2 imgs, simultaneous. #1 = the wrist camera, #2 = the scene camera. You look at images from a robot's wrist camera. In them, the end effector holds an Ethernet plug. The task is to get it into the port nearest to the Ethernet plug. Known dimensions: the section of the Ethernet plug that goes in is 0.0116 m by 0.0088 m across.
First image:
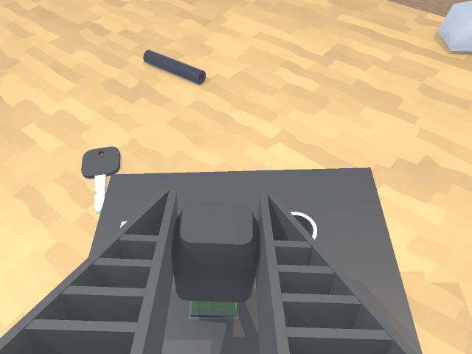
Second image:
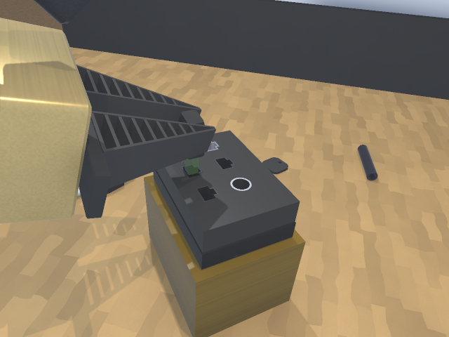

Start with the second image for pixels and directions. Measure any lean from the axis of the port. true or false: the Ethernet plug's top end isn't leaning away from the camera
true

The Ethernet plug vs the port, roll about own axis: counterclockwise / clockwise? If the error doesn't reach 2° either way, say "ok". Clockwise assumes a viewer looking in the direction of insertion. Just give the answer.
ok

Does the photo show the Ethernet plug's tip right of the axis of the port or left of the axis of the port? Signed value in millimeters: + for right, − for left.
-0.7

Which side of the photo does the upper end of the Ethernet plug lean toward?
The right.

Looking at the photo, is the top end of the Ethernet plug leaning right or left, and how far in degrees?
Right, 2.1°
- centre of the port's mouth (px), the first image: [214, 304]
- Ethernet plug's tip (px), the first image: [213, 303]
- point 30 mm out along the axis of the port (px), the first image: [201, 247]
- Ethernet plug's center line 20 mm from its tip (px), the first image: [215, 268]
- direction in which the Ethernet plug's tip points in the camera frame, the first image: [-0.06, 0.64, 0.76]
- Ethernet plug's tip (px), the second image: [189, 168]
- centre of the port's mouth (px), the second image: [191, 171]
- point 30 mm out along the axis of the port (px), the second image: [191, 129]
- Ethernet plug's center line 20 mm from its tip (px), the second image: [191, 143]
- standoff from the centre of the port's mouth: 2.3 mm
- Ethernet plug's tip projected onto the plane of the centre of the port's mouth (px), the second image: [189, 171]
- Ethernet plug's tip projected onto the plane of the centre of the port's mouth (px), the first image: [214, 307]

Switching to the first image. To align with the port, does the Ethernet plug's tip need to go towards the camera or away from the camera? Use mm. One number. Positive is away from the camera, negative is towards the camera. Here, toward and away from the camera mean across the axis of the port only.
0.8

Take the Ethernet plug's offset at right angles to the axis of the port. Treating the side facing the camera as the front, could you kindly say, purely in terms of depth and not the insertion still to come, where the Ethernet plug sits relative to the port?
In front of it
